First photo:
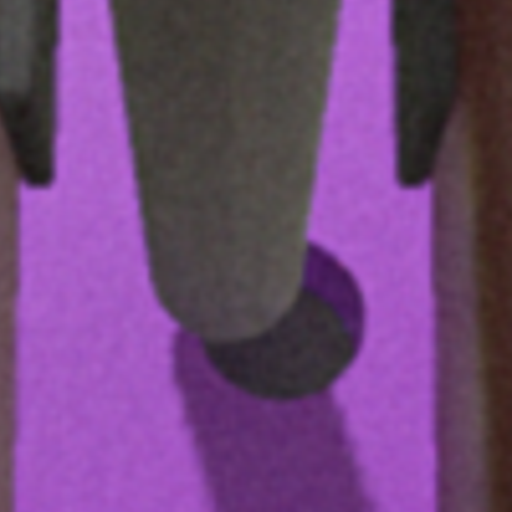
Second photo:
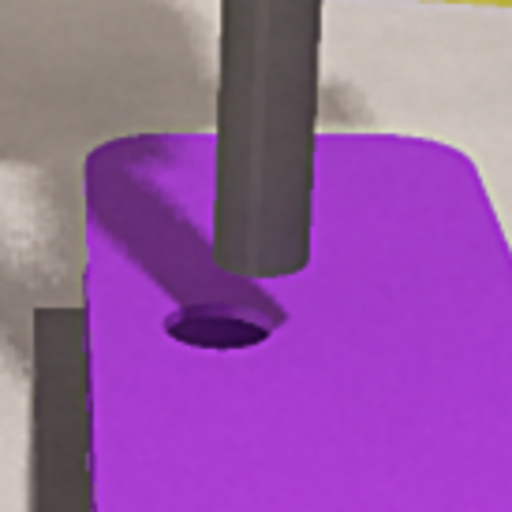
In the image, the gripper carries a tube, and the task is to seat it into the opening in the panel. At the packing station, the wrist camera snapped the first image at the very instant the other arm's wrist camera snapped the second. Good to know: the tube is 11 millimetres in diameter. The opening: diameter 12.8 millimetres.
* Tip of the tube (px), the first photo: (225, 266)
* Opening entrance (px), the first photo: (282, 318)
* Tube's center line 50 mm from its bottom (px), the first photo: (225, 49)
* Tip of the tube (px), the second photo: (260, 258)
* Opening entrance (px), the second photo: (218, 325)
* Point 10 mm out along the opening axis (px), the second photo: (221, 246)
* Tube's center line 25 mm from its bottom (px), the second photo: (269, 50)
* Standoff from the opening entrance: 9.3 mm
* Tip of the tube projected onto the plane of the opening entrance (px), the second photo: (257, 332)
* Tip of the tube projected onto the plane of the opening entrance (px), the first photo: (225, 292)
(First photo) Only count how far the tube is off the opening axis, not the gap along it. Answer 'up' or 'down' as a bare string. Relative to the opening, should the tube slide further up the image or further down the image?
down
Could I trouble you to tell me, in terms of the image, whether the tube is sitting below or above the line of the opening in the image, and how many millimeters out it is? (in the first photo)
Above, 2.0 mm
